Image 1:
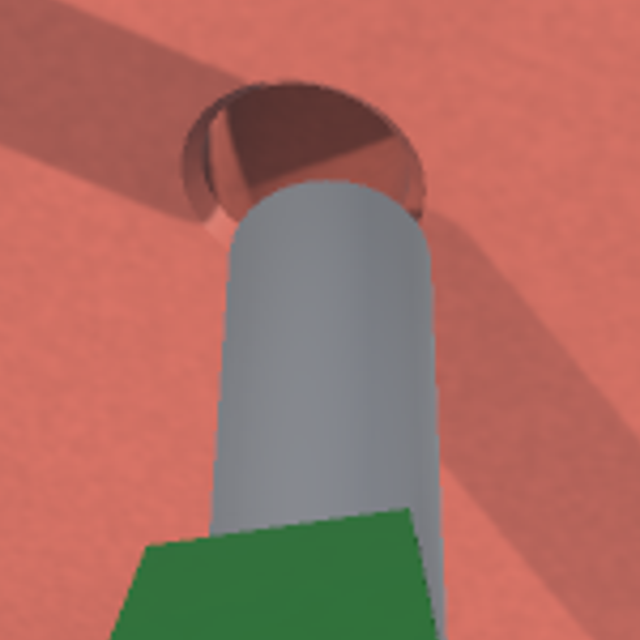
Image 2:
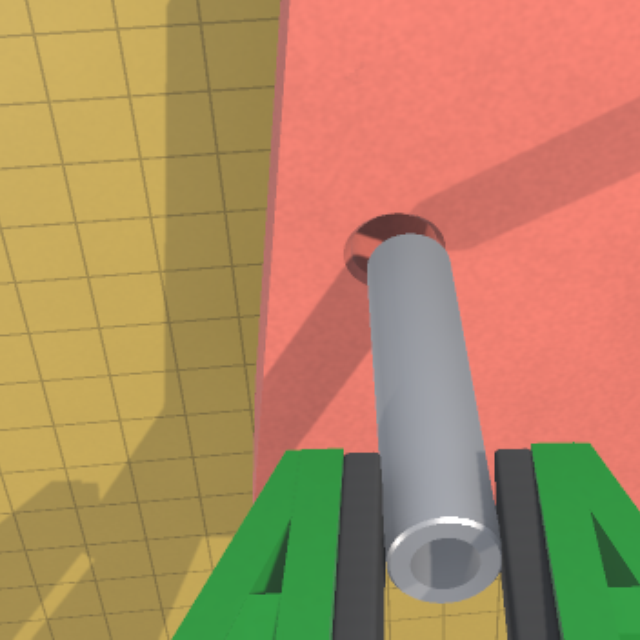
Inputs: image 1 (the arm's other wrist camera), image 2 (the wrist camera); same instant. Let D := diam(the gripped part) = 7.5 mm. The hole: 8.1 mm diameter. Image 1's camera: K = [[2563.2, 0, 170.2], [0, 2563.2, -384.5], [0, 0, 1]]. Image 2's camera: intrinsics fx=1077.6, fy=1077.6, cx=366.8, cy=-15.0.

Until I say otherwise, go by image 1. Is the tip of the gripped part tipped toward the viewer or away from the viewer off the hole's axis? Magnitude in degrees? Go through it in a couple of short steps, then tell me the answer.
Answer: Tip at (329, 263)
10 mm back along its center line: (326, 453)
If it were straight, that would be at (289, 460)
The difference has a component of 14.4 px toward the viewer
At about 21.96 px/mm, that's 14.4 / 21.96 = 0.7 mm
Its rear end leans asin(0.7 / 10) = 4° that way, so its tip points away from the viewer
Answer: 4° away
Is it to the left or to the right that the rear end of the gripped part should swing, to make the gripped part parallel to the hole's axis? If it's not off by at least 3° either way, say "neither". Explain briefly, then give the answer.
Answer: Tip at (329, 263)
10 mm back along its center line: (326, 453)
If it were straight, that would be at (289, 460)
The difference has a component of 34.8 px to the right
At about 30.0 px/mm, that's 34.8 / 30.0 = 1.2 mm
Its rear end leans asin(1.2 / 10) = 7° that way, so its tip points to the left
Answer: left
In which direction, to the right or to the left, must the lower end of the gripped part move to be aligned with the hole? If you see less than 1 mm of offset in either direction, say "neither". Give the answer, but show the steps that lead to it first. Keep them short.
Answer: Tip at (329, 263), hole at (302, 180)
Gap along the axis ≈ 3.7 mm
Pushed straight in, it lands at (342, 199)
Its miss has a component of 43.2 px to the right
Scale that way ≈ 26.23 px/mm
Offset = 43.2 / 26.23 = 1.6 mm
Answer: left
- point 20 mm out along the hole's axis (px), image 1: (210, 583)
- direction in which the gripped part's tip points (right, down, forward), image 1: [0.07, -0.40, 0.91]
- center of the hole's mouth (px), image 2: (394, 252)
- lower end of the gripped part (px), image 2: (408, 269)
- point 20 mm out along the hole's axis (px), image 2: (419, 438)
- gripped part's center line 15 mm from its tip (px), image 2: (424, 392)
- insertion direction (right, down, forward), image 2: [-0.07, -0.50, 0.87]
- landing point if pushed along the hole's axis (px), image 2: (404, 239)
